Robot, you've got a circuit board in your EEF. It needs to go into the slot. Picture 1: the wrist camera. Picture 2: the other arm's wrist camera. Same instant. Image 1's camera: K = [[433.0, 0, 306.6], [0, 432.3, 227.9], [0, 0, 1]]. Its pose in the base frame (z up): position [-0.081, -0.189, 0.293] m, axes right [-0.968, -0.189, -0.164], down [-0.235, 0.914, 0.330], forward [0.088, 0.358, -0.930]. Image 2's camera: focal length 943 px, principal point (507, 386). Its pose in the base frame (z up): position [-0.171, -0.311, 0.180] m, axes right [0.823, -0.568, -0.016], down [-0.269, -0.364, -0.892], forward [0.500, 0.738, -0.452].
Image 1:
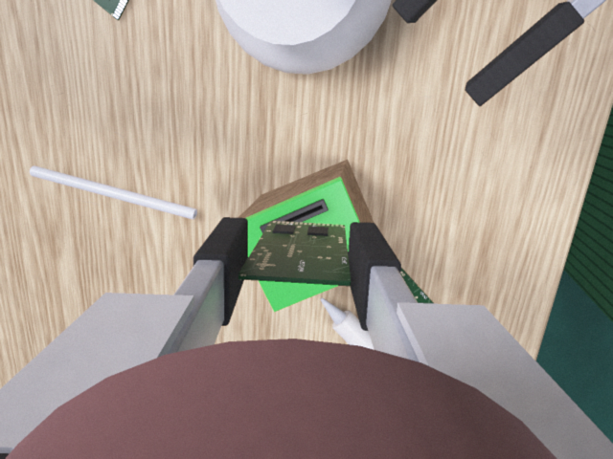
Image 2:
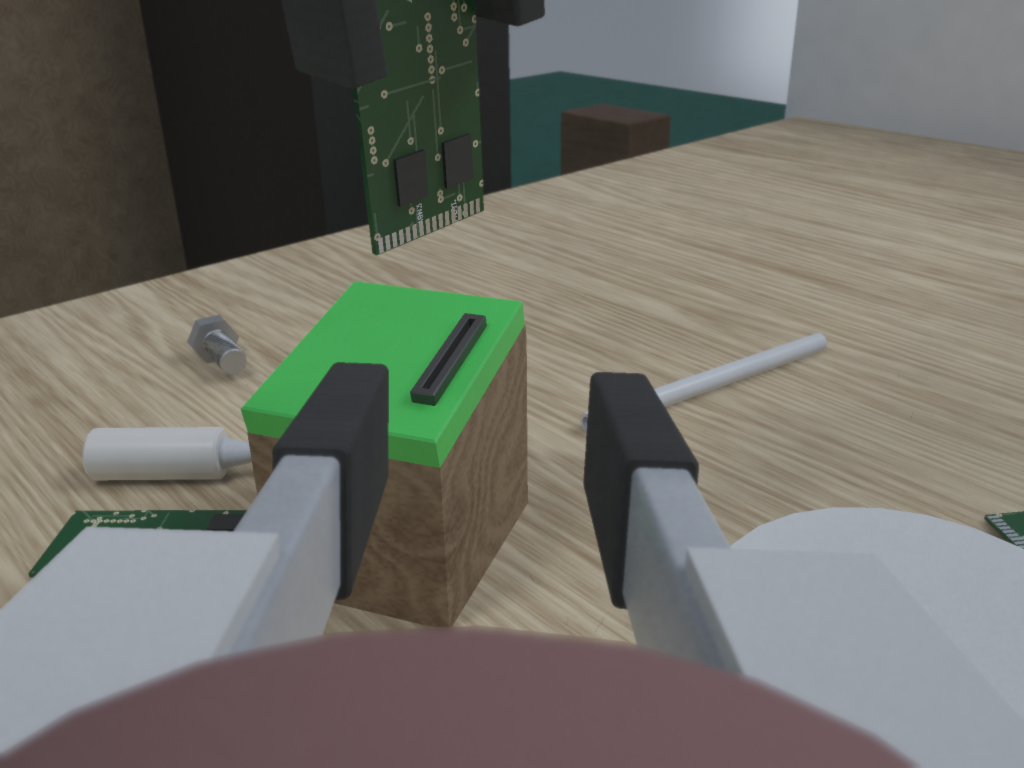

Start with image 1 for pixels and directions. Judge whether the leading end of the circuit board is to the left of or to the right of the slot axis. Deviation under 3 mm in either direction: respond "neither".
Right

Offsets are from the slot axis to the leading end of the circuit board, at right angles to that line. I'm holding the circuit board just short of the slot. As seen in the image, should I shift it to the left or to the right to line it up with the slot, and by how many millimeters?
To the left, 7.1 mm
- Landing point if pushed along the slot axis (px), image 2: (451, 374)
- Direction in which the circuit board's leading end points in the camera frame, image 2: [0.03, 0.82, 0.57]
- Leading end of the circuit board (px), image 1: (307, 224)
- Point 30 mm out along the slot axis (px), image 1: (292, 234)

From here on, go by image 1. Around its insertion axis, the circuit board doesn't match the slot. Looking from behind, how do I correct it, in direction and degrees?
Counter-clockwise by 26°

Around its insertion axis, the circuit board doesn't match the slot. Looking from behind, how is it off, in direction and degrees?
Clockwise by 26°
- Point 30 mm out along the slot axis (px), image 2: (435, 255)

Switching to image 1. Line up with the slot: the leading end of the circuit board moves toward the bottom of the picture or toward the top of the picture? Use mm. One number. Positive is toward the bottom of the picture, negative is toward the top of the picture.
8.0

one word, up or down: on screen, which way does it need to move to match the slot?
down
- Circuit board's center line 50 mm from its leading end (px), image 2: (413, 12)

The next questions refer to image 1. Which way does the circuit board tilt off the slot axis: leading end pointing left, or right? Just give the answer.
Right

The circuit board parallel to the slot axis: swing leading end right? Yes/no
No
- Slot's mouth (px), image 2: (449, 351)
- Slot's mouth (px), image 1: (293, 219)
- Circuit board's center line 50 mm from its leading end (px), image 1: (298, 259)
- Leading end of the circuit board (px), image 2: (430, 231)
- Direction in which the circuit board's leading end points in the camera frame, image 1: [0.06, -0.25, 0.97]
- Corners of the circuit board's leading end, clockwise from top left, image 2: (372, 254), (479, 209), (484, 211), (376, 256)
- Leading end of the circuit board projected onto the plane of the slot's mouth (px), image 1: (306, 204)
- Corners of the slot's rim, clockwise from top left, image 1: (264, 229), (321, 205), (322, 208), (266, 232)

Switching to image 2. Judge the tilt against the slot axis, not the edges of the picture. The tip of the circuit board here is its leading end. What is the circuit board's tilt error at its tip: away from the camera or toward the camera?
The tip is off by 2° toward the camera.
